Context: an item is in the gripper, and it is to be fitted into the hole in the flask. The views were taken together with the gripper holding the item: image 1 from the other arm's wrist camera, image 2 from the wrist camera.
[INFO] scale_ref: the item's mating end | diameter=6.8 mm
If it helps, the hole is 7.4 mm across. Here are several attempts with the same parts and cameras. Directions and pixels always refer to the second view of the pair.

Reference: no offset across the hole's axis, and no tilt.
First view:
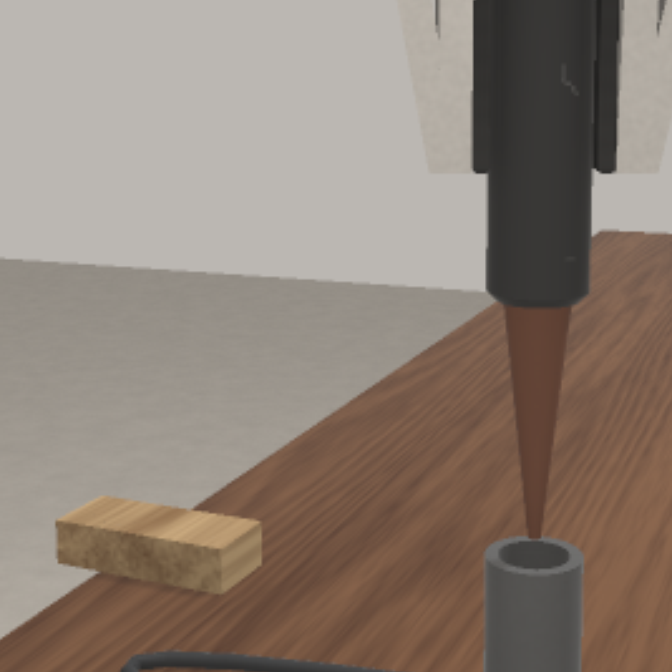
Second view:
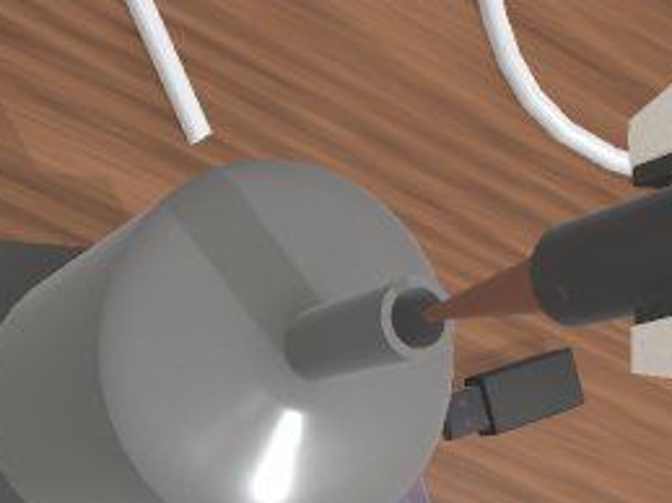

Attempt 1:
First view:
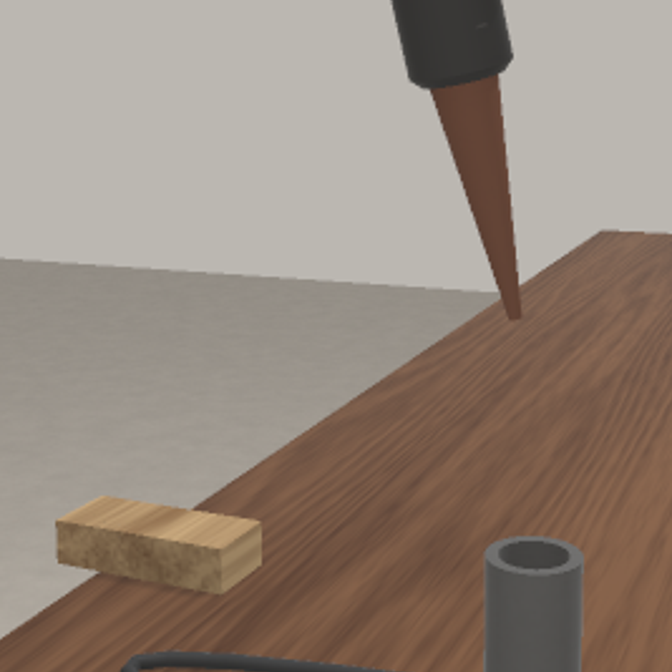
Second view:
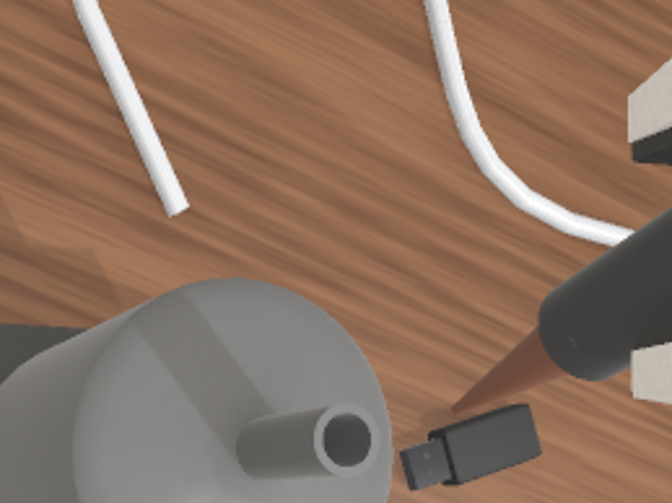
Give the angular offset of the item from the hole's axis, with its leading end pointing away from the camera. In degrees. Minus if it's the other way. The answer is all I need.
+3
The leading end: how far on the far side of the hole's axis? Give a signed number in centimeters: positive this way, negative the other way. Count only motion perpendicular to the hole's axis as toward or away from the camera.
+0.11
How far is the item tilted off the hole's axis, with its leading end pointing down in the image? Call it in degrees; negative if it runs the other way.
+13
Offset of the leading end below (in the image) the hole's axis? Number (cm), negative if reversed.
-0.20
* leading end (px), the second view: (456, 410)
